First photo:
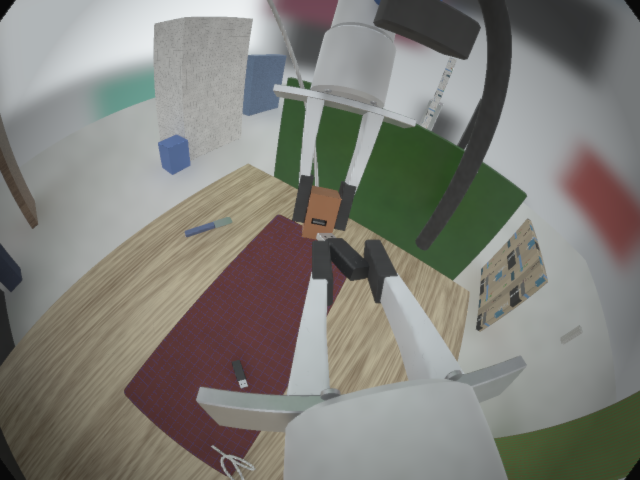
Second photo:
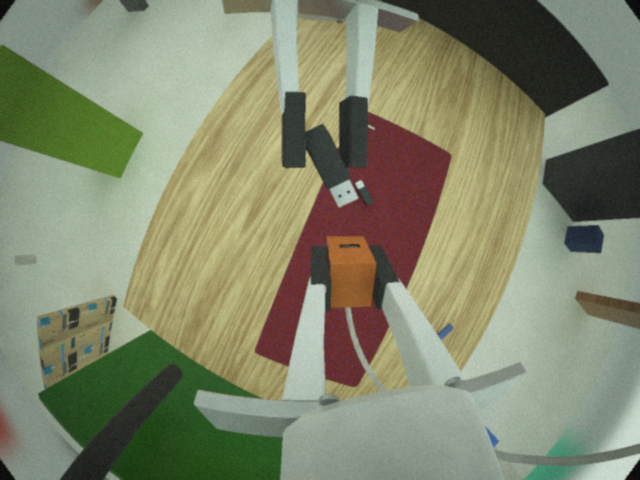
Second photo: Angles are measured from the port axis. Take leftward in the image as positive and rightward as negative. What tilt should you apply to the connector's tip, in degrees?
27°

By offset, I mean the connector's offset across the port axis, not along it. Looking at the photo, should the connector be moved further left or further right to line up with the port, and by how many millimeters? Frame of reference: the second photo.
Further right, 2.1 mm

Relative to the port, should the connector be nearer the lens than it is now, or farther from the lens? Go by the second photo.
Farther

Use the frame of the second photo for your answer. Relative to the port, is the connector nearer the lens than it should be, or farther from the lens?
Nearer

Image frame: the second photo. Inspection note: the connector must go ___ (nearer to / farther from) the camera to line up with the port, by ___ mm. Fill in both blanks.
Farther from, 1.3 mm
